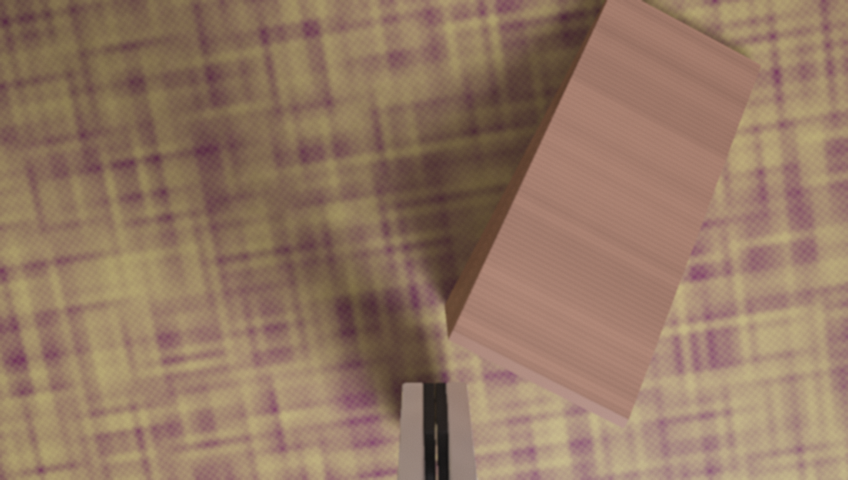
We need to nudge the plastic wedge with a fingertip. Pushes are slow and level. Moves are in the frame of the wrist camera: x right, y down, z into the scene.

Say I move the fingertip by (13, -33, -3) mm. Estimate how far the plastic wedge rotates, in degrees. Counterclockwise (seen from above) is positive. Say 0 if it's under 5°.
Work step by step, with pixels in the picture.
The push goes from (435, 416) to (493, 273).
In the picture, it goes mostly up.
The center of mass is at (584, 235). Projected to the push's height, it's at (580, 234).
The push's line passes left of the center of mass.
Pushing up, left of the center of mass, turns it clockwise.
Answer: -15

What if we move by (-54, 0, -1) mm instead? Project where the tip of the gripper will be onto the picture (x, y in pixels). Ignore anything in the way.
(198, 418)
